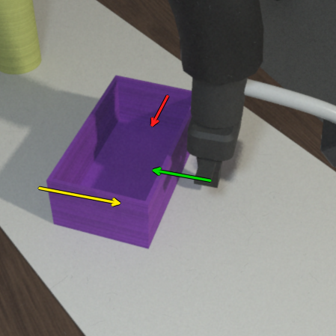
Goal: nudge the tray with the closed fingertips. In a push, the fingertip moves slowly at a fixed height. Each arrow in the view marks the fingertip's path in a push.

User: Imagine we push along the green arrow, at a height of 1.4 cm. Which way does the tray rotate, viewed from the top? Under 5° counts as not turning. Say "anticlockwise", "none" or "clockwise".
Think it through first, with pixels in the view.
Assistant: The push goes from [210, 180] to [153, 170].
In the view, it goes mostly left.
The center of mass is at [131, 160]. Projected to the push's height, it's at [131, 166].
The push's line passes through the center of mass.
Pushing left, through the center of mass, slides it with almost no turn.
Answer: none
